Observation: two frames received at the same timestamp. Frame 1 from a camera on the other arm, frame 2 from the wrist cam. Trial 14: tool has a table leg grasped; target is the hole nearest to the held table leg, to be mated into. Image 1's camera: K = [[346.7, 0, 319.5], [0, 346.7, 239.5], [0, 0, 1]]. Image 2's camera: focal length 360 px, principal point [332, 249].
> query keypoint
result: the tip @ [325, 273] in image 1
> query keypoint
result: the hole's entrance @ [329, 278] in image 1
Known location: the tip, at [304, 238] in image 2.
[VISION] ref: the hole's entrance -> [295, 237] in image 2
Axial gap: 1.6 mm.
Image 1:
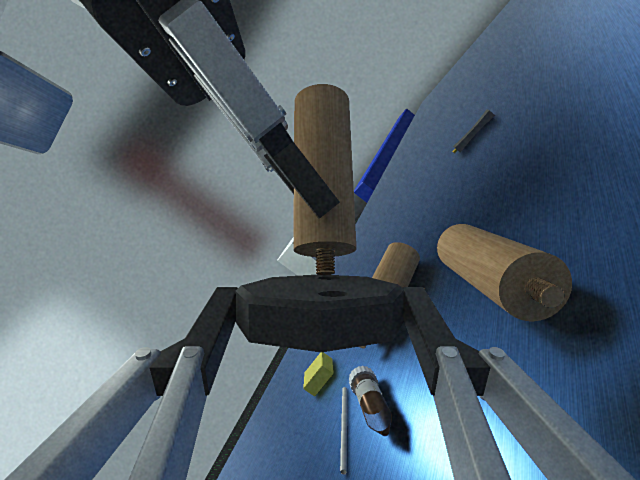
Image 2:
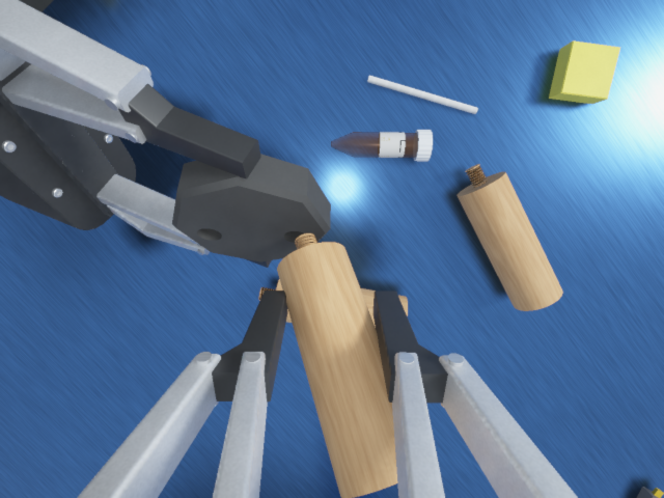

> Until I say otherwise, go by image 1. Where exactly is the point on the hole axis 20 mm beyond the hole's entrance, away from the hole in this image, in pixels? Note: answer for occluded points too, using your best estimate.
[328, 236]
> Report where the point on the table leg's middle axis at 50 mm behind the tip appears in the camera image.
[323, 182]
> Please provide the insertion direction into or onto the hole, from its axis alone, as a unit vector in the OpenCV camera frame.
[0.00, 1.00, 0.04]
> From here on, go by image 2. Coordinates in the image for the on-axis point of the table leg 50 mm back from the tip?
[338, 341]
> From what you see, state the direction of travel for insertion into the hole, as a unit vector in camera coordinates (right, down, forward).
[0.01, -0.89, 0.46]
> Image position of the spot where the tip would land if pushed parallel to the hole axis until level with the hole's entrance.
[304, 235]
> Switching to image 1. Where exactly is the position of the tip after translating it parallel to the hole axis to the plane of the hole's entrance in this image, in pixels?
[325, 276]
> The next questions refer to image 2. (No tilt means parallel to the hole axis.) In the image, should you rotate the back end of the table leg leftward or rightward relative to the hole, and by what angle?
Leftward, 18°
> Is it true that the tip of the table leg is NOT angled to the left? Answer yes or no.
no
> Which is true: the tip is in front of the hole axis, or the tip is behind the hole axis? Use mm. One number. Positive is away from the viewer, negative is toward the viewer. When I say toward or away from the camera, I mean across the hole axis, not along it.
-1.9
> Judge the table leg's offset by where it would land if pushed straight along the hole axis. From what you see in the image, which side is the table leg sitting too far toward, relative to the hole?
The right
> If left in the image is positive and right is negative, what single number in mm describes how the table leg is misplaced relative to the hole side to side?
-4.2 mm
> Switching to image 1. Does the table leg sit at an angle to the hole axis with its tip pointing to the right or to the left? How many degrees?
right, 1°
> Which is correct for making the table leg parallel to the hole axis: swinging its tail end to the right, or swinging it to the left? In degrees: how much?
right, 1°
